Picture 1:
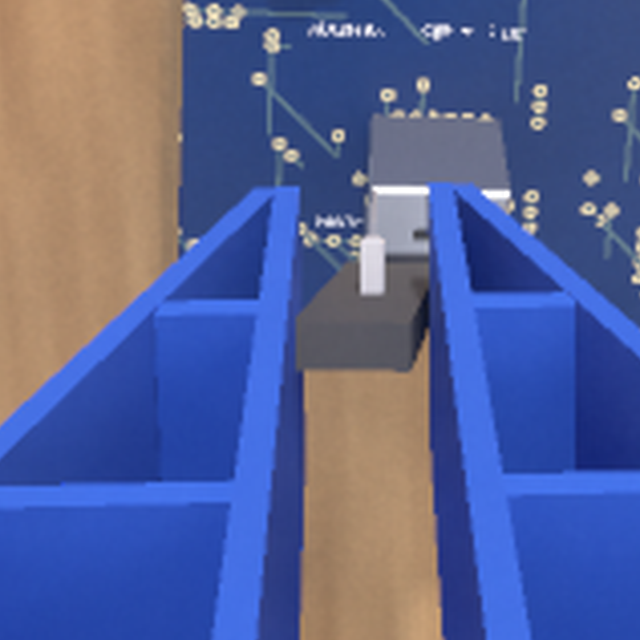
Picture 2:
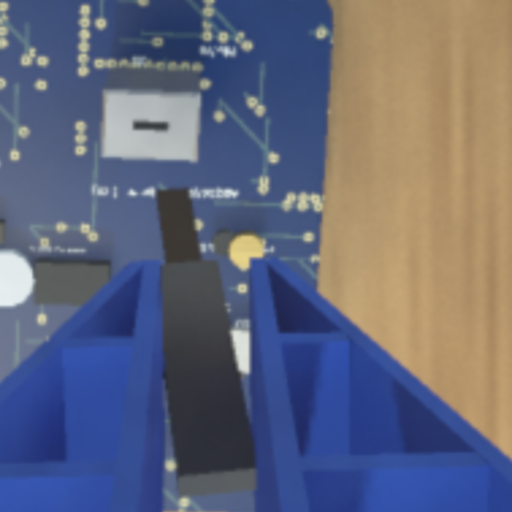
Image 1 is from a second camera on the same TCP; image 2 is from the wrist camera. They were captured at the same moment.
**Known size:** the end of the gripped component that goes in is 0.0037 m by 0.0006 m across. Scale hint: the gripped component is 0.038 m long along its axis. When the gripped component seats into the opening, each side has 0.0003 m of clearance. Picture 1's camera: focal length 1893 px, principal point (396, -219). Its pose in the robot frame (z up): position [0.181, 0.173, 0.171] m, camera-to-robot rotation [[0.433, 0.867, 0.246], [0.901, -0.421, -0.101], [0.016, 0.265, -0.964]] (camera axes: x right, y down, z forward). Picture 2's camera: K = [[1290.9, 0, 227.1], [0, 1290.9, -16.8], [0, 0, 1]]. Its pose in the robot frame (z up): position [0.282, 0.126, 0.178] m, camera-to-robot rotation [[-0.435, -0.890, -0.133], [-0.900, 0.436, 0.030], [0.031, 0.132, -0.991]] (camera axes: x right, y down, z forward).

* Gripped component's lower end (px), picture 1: (409, 257)
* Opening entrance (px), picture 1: (438, 235)
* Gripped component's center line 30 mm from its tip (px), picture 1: (366, 323)
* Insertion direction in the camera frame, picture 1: [-0.02, -0.27, 0.96]
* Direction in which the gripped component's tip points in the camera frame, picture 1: [0.09, 0.12, 0.99]
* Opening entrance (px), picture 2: (150, 125)
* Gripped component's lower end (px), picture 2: (172, 190)
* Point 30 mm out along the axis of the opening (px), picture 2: (141, 204)
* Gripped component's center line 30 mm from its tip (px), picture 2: (206, 408)
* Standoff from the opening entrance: 11 mm
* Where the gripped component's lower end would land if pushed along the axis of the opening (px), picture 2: (173, 162)
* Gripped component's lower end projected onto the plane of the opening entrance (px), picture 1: (406, 186)
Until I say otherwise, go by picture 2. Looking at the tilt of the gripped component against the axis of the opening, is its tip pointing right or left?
Left
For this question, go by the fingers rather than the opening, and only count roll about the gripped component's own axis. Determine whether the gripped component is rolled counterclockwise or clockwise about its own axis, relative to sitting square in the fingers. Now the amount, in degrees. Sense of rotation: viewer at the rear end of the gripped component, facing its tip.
Clockwise, 1°
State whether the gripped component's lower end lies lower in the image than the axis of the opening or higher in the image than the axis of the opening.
Lower
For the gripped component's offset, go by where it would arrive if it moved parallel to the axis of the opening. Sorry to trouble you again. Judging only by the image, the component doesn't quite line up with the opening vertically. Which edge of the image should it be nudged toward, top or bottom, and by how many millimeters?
Top, 4 mm
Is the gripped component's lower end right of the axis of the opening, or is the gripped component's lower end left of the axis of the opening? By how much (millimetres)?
Right, 3 mm
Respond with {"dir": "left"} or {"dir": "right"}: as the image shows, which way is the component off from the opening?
{"dir": "right"}
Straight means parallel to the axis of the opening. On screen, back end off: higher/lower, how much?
Lower, 22°
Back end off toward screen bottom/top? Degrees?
Toward screen bottom, 22°
